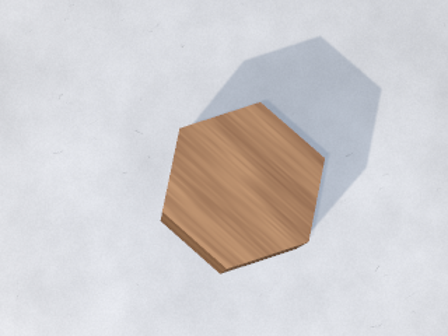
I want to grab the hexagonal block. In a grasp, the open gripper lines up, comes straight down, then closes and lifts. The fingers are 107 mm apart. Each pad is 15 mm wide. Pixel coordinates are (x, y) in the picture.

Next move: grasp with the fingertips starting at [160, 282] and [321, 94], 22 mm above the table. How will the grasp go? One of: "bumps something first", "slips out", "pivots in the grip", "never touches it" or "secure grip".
secure grip
